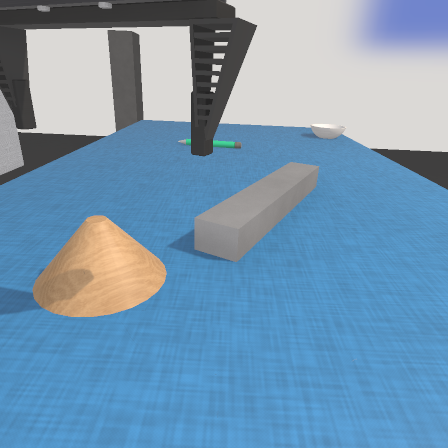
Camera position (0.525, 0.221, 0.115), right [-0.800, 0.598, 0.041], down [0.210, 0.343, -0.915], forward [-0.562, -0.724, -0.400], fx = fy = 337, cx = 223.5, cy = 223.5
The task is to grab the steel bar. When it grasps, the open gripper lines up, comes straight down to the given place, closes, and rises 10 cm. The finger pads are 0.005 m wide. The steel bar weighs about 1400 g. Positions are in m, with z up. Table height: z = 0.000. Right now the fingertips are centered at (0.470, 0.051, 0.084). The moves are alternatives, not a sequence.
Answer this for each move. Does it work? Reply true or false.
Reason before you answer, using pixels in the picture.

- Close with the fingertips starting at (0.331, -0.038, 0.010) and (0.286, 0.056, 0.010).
Open fingertips: (219, 190) and (324, 211)
Their height above the table: 0.010 m
Way in: clear.
The fingers overlap it by 0.014 m from their tips.
Width at the pads: 0.033 m
Once gripped, the pads press on it head-on.
Weight: about 1400 g
Center of mass: (271, 198), 0.001 m horizontally from the middle of where it's gripped
The pads can hold that.
Answer: true

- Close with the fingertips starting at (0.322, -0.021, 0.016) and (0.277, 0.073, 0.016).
Open fingertips: (238, 188) and (348, 210)
Their height above the table: 0.016 m
Way in: clear.
The fingers overlap it by 0.009 m from their tips.
Width at the pads: 0.033 m
Once gripped, the pads press on it head-on.
Weight: about 1400 g
Center of mass: (271, 198), 0.000 m horizontally from the middle of where it's gripped
The pads can hold that.
Answer: true

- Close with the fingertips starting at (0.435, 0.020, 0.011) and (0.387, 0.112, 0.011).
Open fingertips: (149, 234) and (294, 273)
Their height above the table: 0.011 m
Way in: clear.
Between the pads: nothing. They close 0.010 m to the side of it.
Answer: false

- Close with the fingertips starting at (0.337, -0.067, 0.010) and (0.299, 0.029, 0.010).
Open fingertips: (199, 183) and (292, 205)
Their height above the table: 0.010 m
Way in: clear.
The fingers overlap it by 0.015 m from their tips.
Width at the pads: 0.034 m
Once gripped, the pads press on it head-on.
Weight: about 1400 g
Center of mass: (271, 198), 0.000 m horizontally from the middle of where it's gripped
The pads can hold that.
Answer: true
